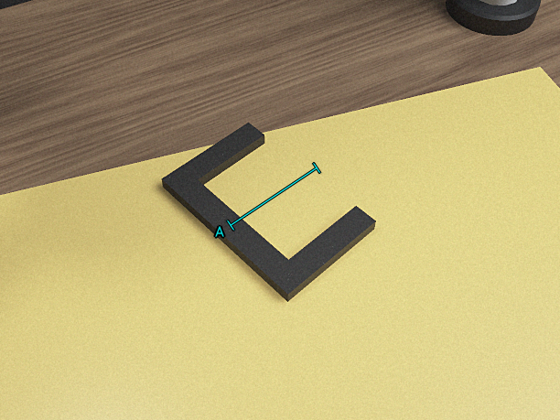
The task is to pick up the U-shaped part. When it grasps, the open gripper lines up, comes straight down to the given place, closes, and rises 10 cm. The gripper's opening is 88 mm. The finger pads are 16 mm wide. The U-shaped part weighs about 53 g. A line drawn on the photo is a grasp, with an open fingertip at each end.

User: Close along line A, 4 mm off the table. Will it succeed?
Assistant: No
